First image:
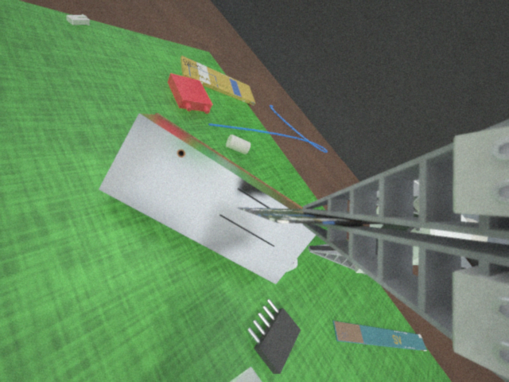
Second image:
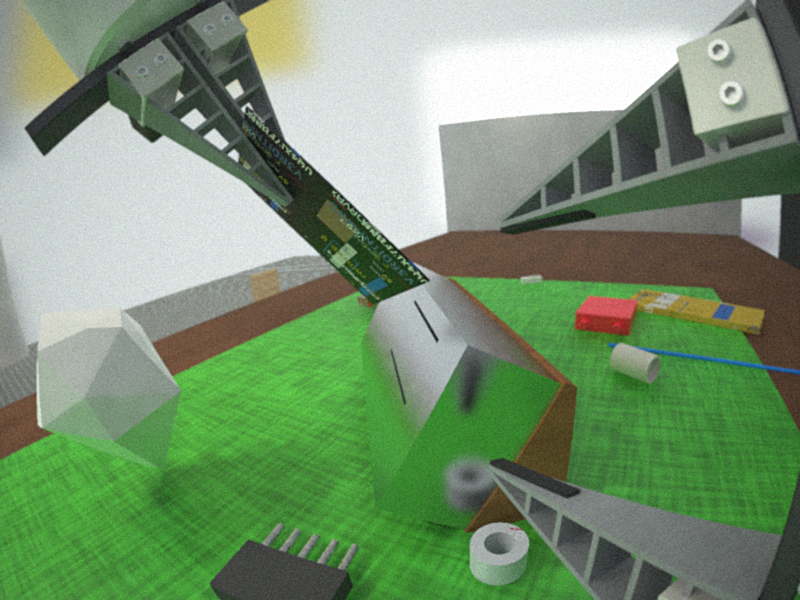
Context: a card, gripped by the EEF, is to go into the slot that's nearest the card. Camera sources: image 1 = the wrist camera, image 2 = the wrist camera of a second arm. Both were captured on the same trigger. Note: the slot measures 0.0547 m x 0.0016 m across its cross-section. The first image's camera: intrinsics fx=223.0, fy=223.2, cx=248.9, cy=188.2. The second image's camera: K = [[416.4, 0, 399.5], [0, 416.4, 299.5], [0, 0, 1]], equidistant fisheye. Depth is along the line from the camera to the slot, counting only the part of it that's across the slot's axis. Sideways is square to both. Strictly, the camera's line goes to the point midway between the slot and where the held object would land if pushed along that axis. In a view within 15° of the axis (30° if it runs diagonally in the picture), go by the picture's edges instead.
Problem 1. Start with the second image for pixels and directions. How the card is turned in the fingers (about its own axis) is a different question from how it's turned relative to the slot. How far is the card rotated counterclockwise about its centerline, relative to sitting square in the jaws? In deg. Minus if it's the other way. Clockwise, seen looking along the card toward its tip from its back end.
0
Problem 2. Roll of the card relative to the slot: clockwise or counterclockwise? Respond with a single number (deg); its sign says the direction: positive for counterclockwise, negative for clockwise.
29
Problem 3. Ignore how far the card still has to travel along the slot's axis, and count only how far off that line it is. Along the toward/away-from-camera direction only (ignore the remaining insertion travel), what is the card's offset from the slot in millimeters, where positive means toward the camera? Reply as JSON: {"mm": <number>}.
{"mm": 2}
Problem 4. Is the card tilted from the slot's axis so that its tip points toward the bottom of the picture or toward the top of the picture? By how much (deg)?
down, 20°
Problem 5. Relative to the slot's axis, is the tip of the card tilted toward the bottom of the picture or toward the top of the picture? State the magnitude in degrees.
down, 20°
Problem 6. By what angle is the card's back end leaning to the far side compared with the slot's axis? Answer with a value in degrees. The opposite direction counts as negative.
-1
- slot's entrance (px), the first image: [266, 206]
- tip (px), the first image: [273, 208]
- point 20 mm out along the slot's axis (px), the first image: [270, 216]
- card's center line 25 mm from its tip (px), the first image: [286, 211]
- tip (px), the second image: [397, 294]
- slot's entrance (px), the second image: [424, 318]
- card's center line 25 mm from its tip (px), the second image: [351, 250]
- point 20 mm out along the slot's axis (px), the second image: [379, 299]
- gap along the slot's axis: 14 mm
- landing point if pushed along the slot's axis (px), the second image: [429, 308]
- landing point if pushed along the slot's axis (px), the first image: [270, 202]
